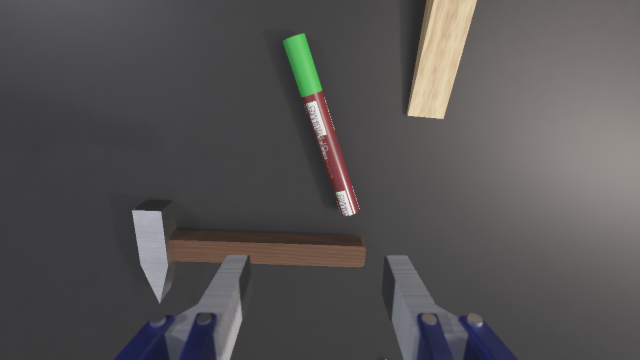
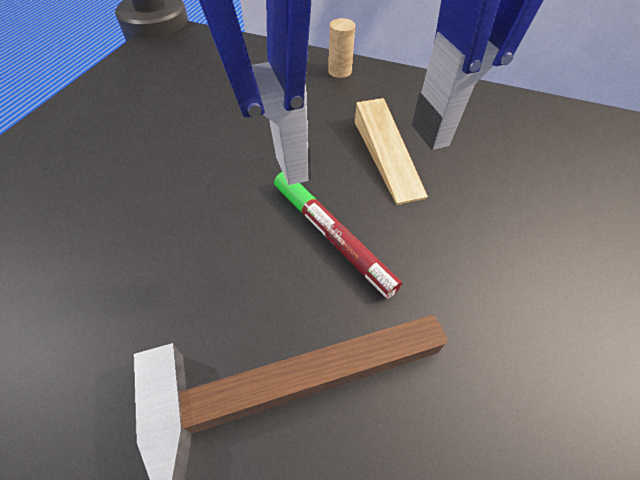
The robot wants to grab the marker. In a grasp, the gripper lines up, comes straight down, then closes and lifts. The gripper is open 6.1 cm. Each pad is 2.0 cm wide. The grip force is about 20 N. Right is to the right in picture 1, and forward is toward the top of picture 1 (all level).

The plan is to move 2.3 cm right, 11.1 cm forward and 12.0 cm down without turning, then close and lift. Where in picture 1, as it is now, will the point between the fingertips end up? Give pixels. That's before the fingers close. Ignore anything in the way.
(349, 38)

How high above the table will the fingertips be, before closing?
0.7 cm

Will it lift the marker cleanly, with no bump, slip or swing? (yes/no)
no
